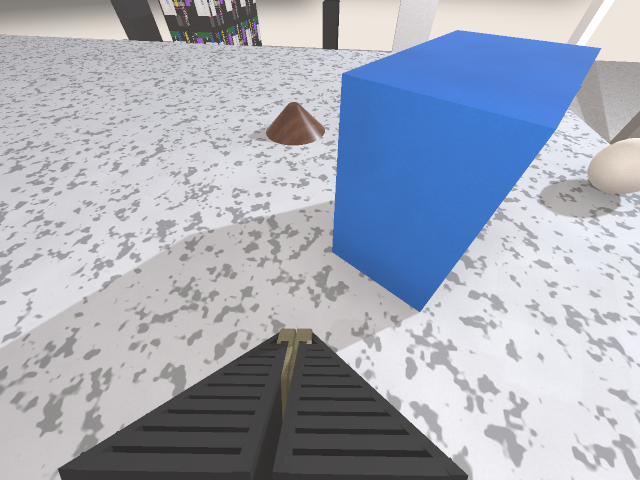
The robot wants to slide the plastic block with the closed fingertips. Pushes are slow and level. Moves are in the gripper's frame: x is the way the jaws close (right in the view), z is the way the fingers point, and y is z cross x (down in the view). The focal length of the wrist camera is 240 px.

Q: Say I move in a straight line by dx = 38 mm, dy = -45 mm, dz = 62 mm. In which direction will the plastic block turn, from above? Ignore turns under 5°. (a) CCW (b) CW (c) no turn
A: b
